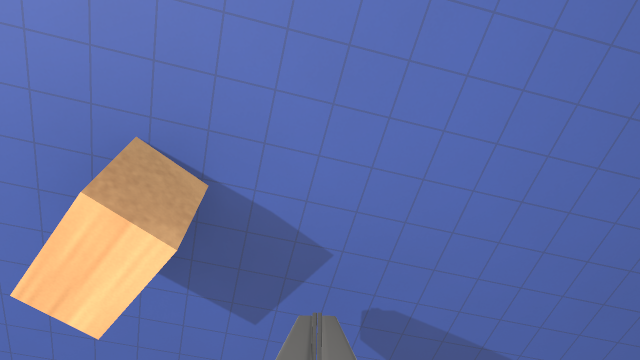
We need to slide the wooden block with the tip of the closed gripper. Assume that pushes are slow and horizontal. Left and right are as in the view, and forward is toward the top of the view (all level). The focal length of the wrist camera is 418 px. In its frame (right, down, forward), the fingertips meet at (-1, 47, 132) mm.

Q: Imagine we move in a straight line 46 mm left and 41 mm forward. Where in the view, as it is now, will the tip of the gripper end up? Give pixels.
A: (147, 220)

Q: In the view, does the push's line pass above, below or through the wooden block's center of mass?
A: Above it

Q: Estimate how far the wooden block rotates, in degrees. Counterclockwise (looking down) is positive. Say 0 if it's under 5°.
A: 41

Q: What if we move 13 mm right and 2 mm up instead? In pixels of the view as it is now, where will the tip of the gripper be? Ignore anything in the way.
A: (359, 335)

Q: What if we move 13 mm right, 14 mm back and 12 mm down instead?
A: (352, 330)
